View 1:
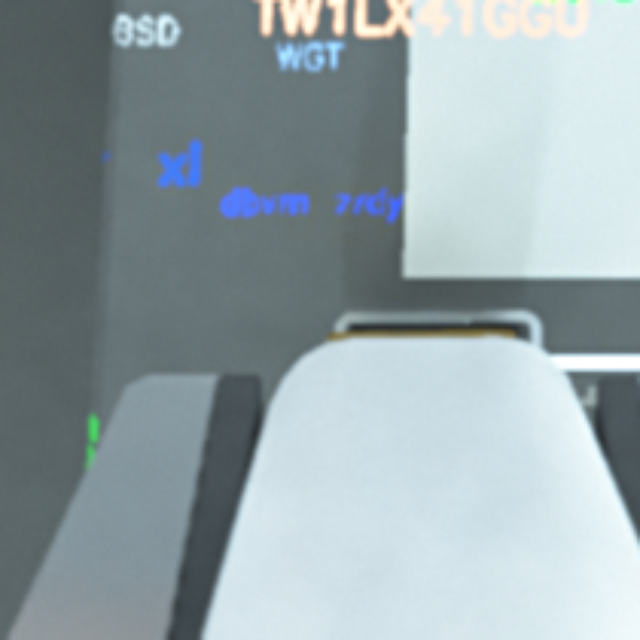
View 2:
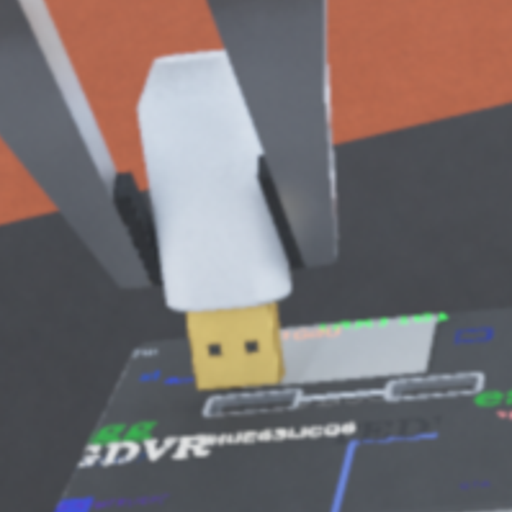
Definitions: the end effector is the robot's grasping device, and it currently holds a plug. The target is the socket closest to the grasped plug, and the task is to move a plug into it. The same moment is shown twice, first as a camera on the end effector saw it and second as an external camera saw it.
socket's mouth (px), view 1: (437, 361)
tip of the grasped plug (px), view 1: (420, 370)
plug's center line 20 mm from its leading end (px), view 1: (427, 490)
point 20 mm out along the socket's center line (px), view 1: (445, 549)
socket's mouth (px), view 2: (252, 403)
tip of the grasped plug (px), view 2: (241, 383)
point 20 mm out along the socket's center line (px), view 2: (227, 273)
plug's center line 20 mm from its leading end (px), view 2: (221, 244)
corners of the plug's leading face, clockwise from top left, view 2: (203, 381), (286, 375), (280, 384), (197, 391)
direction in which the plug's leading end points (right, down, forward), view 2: [0.12, 0.96, 0.25]
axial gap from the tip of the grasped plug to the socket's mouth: 3 mm
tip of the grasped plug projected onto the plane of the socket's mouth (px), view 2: (245, 401)
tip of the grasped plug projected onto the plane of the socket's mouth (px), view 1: (420, 349)

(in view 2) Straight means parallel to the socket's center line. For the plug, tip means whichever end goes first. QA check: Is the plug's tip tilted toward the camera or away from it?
The tip is tilted 9° toward the camera.

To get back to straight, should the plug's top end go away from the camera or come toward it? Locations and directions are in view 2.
Toward

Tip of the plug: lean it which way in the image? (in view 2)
Right

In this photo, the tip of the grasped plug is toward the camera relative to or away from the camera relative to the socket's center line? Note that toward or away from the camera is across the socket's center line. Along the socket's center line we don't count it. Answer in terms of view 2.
away

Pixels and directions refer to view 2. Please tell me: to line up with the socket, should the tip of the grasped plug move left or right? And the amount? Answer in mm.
right, 1 mm

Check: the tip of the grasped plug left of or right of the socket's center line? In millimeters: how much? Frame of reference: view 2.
left, 1 mm

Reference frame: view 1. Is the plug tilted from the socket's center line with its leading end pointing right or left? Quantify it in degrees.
left, 1°
